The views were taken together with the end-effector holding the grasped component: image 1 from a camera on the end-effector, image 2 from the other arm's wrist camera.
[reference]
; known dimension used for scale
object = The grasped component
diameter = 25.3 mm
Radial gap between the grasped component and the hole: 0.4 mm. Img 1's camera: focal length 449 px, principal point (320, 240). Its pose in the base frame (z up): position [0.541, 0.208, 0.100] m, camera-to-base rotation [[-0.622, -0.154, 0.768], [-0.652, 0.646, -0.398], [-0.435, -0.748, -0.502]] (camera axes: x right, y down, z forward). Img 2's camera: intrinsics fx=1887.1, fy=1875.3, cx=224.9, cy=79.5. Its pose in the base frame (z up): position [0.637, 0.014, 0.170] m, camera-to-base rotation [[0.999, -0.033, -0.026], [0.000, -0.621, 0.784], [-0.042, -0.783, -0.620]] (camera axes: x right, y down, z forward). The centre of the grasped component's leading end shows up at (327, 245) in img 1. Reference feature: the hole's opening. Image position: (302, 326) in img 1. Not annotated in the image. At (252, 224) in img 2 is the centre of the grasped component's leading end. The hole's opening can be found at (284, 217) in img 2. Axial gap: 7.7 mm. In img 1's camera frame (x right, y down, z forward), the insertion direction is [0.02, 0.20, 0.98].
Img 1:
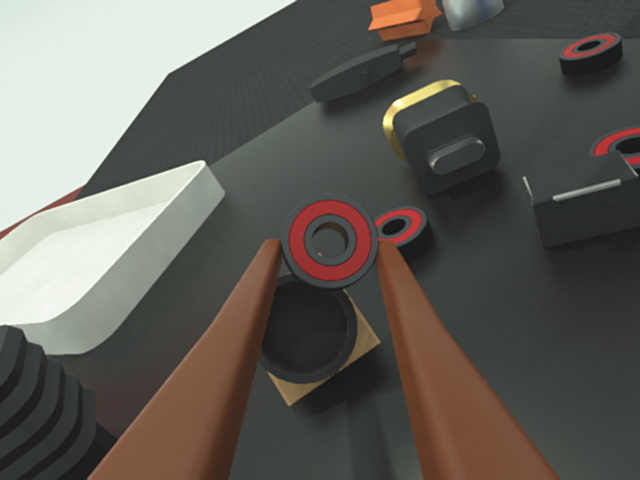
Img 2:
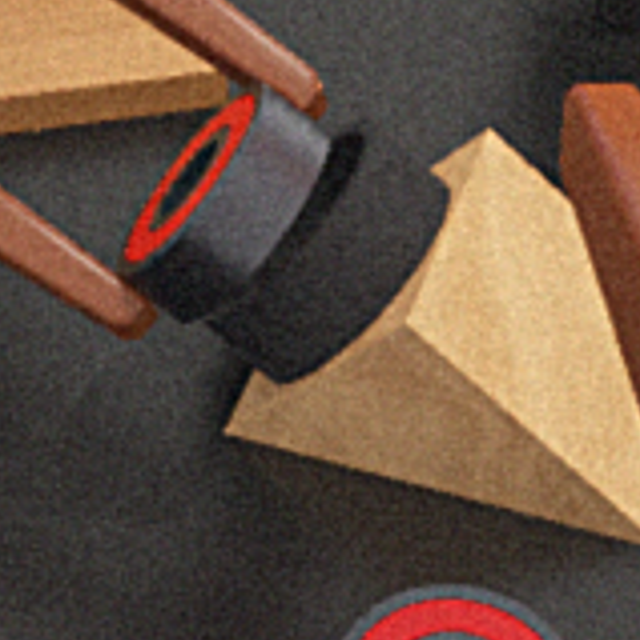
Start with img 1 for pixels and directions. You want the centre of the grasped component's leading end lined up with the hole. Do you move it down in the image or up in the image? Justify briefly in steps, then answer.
Leading end at (327, 245), hole at (302, 326)
Gap along the axis ≈ 7.7 mm
Pushed straight in, it lands at (327, 250)
Its miss has a component of 75.9 px up in the image
Scale that way ≈ 3.48 px/mm
Offset = 75.9 / 3.48 = 21.8 mm
Final answer: Down
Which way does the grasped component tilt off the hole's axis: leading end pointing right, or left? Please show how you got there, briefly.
Leading end at (327, 245)
10 mm back along its center line: (330, 238)
If it were straight, that would be at (327, 238)
The difference has a component of 3.0 px right
At about 3.94 px/mm, that's 3.0 / 3.94 = 0.8 mm
Its back end leans asin(0.8 / 10) = 5° that way, so its leading end points left
Final answer: Left
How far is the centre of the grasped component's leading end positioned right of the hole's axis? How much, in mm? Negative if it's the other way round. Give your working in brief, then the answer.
Leading end at (327, 245), hole at (302, 326)
Gap along the axis ≈ 7.7 mm
Pushed straight in, it lands at (327, 250)
Its miss has a component of 25.1 px right
Scale that way ≈ 3.47 px/mm
Offset = 25.1 / 3.47 = 7.2 mm
Final answer: 7.2
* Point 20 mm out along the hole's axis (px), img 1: (297, 325)
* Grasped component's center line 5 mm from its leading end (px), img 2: (214, 196)
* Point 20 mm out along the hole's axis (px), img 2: (157, 106)
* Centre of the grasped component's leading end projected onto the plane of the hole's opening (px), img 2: (306, 271)
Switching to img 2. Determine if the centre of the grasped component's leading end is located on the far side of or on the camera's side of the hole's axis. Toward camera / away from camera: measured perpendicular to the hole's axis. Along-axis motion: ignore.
Camera's side
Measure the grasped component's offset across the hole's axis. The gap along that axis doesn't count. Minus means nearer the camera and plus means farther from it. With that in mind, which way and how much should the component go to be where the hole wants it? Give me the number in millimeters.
+22.8 mm
